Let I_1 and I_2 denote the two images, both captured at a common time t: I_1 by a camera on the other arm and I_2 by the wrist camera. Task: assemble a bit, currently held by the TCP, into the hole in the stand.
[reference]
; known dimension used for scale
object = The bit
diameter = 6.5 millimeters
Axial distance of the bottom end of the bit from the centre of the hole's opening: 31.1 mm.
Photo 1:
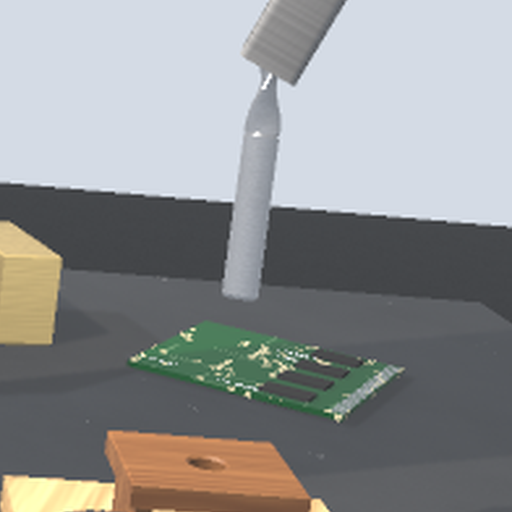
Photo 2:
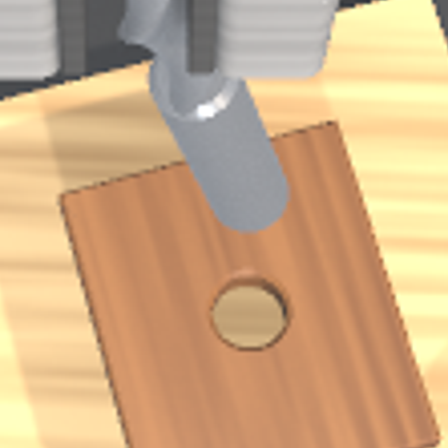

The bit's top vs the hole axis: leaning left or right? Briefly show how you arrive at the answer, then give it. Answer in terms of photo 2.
Bottom at (250, 196)
30 mm back along its center line: (192, 73)
If it were straight, that would be at (268, 69)
The difference has a component of 76.0 px left
At about 14.27 px/mm, that's 76.0 / 14.27 = 5.3 mm
Its top leans asin(5.3 / 30) = 10° that way, so its bottom points right
So: left

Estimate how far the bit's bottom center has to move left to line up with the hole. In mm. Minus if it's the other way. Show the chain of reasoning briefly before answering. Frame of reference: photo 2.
Bottom at (250, 196), hole at (249, 310)
Gap along the axis ≈ 31.1 mm
Pushed straight in, it lands at (236, 293)
Its miss has a component of 13.1 px left
Scale that way ≈ 10.59 px/mm
Offset = 13.1 / 10.59 = 1.2 mm
So: -1.2

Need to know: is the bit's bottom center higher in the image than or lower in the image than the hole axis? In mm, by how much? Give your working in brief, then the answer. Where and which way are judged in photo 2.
Bottom at (250, 196), hole at (249, 310)
Gap along the axis ≈ 31.1 mm
Pushed straight in, it lands at (236, 293)
Its miss has a component of 17.1 px up in the image
Scale that way ≈ 10.3 px/mm
Offset = 17.1 / 10.3 = 1.7 mm
So: higher, 1.7 mm
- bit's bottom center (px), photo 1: (239, 298)
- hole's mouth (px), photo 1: (207, 462)
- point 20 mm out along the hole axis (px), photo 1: (222, 358)
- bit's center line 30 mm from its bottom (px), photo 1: (261, 134)
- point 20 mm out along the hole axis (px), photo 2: (259, 252)
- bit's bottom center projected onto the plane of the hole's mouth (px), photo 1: (217, 462)

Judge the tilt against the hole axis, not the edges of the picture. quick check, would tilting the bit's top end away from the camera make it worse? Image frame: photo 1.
yes

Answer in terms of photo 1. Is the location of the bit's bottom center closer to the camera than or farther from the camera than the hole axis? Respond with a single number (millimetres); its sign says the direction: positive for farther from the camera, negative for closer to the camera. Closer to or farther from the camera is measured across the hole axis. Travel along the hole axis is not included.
1.2

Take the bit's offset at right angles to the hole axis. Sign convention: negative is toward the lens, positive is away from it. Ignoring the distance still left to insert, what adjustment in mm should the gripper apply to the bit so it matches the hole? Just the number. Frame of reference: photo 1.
-1.2
